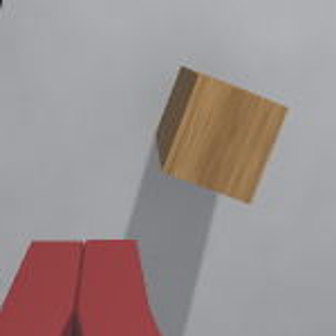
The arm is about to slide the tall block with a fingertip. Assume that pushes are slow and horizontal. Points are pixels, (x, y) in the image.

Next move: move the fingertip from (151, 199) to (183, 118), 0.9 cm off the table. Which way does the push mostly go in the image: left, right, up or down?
up

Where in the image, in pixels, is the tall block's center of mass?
(210, 123)

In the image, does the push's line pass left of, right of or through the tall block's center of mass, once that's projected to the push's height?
Left of it

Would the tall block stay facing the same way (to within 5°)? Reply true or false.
false
